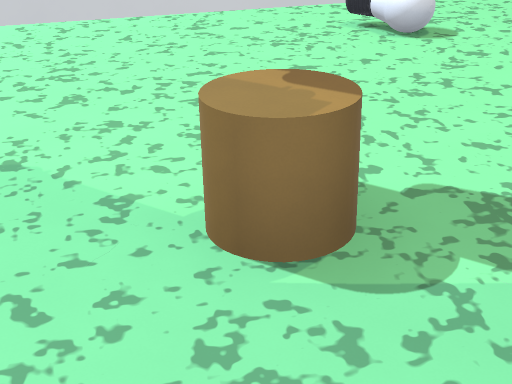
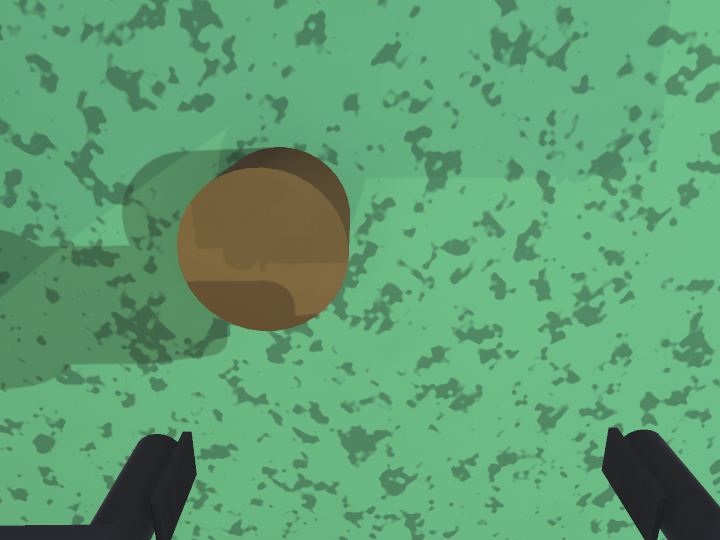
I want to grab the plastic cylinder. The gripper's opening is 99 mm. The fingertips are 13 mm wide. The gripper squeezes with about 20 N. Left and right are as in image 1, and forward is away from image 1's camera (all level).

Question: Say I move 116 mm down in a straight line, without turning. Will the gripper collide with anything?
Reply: Yes.
